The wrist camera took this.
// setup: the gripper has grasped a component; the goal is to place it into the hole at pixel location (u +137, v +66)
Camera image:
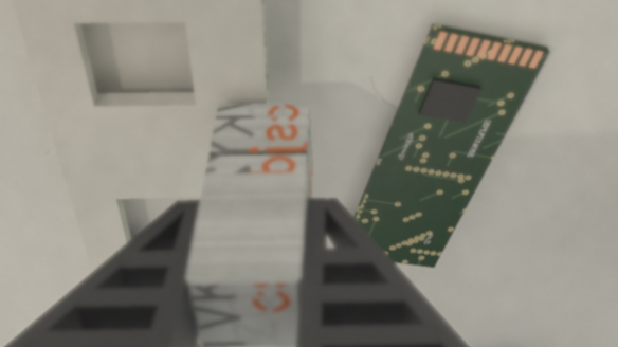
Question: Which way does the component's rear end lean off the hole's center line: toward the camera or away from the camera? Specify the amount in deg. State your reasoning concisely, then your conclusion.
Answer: If it were straight, the component would be seen about 43° from end-on
It's seen about 40° from end-on
Its rear end leans 43 - 40 = 3° toward the camera, so its tip points away from the camera
So: 3° toward

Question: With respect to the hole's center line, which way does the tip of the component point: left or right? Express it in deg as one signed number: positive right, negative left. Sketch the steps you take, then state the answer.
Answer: Tip at (267, 136)
30 mm back along its center line: (253, 269)
If it were straight, that would be at (264, 276)
The difference has a component of 12.6 px left
At about 6.93 px/mm, that's 12.6 / 6.93 = 1.8 mm
Its rear end leans asin(1.8 / 30) = 3° that way, so its tip points right
So: 3

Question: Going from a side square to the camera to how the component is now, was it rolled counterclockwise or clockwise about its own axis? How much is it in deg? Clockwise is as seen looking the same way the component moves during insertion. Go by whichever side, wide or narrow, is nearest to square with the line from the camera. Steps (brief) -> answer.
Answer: Across its tip, its midline runs from (227, 136) to (308, 135)
Square to the camera, that would run from (226, 131) to (308, 140)
So it's rolled about 9° counterclockwise
So: 9° counterclockwise

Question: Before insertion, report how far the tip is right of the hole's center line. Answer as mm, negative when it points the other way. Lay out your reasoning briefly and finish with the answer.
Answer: Tip at (267, 136), hole at (137, 66)
Gap along the axis ≈ 2.3 mm
Pushed straight in, it lands at (267, 127)
Its miss has a component of 135.5 px right
Scale that way ≈ 6.11 px/mm
Offset = 135.5 / 6.11 = 22.2 mm
So: 22.2

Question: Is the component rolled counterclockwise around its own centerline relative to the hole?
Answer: Yes

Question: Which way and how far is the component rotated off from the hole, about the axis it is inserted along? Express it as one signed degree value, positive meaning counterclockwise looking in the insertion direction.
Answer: +2°

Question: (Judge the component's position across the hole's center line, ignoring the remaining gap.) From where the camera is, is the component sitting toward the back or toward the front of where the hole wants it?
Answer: back

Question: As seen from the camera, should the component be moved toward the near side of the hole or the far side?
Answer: near

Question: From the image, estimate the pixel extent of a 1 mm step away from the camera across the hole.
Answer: 4.9

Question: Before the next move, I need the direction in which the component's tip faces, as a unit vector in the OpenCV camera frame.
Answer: [-0.02, -0.65, 0.76]
